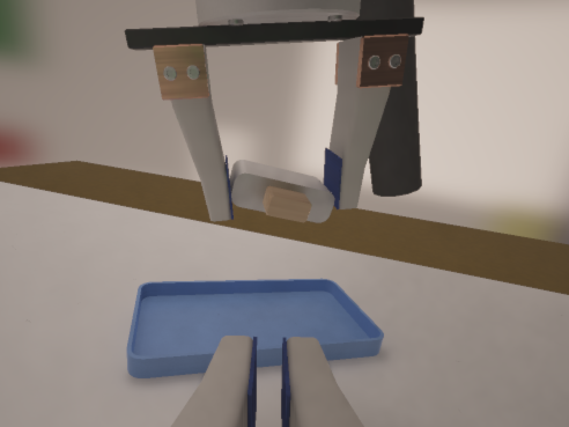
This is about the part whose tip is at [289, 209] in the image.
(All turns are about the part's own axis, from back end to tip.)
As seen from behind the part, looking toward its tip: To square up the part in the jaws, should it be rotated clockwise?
yes
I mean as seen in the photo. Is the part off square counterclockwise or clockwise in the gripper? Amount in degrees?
clockwise, 17.9°
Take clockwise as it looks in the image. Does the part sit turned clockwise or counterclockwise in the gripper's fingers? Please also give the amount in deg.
clockwise, 17.9°
